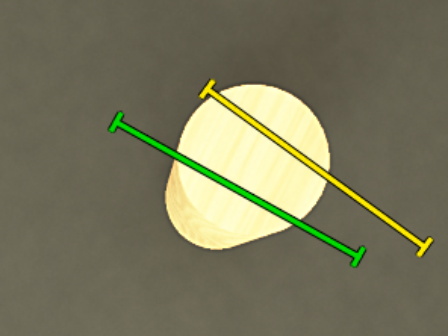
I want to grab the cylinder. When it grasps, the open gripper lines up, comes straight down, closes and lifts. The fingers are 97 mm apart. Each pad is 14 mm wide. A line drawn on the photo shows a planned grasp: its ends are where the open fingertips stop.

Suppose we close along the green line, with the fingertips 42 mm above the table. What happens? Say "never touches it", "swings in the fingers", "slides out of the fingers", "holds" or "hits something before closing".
holds
